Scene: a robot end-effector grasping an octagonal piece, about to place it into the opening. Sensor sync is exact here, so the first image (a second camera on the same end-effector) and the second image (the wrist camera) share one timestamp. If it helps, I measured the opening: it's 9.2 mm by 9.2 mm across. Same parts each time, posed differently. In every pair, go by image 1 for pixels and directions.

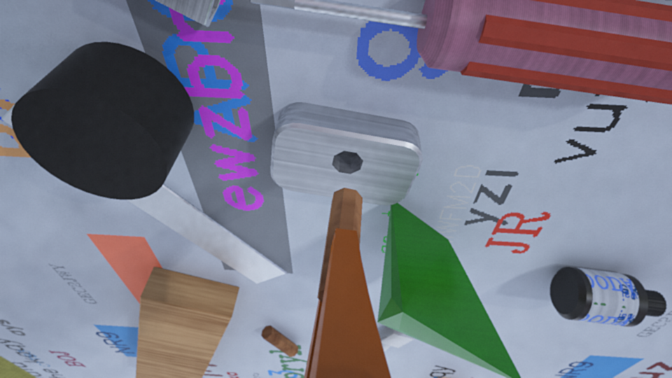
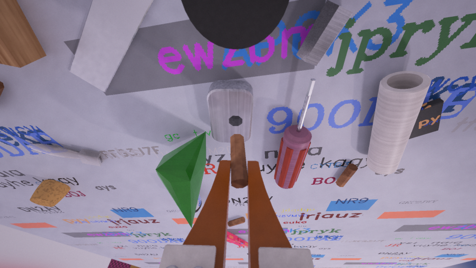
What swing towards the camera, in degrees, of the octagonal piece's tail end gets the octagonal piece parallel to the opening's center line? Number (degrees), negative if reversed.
-4
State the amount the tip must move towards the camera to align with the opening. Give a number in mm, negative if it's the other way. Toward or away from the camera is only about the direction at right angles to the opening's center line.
-1
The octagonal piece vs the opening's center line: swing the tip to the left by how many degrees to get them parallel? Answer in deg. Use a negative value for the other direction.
2
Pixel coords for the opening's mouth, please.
(347,162)
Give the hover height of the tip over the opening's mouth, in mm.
16

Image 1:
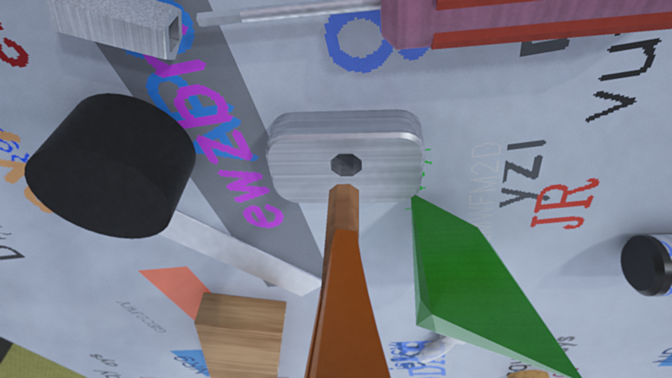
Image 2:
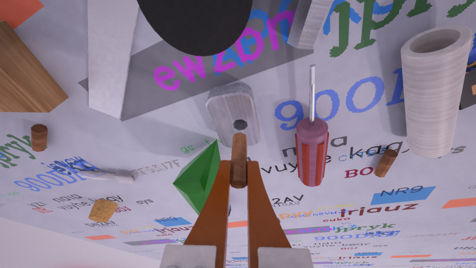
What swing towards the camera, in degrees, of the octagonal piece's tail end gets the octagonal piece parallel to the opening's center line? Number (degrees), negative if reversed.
-1
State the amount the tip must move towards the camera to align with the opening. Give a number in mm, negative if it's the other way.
0
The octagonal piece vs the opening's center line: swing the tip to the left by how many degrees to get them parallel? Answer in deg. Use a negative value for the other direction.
0
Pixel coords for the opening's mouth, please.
(346,165)
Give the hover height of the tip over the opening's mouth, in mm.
11

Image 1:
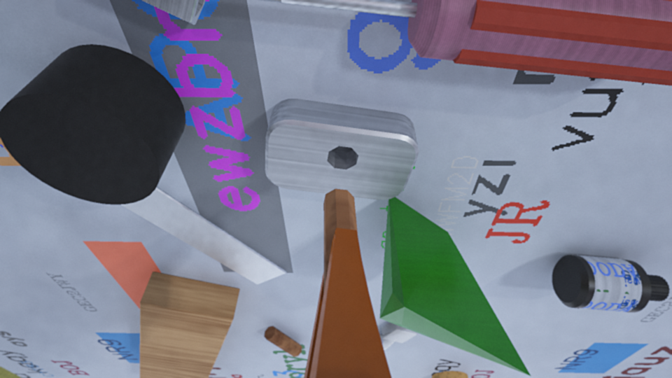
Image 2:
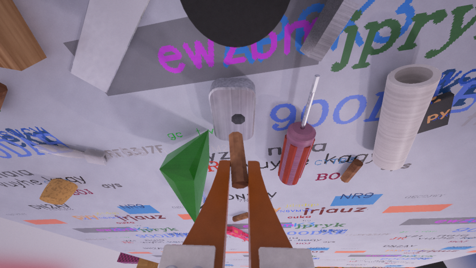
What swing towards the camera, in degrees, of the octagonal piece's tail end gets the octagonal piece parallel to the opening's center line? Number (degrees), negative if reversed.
-6
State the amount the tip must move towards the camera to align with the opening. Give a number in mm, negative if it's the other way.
1
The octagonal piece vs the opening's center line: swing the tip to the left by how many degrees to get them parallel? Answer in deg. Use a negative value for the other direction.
-3
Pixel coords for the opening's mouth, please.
(342,158)
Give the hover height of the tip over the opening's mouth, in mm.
16
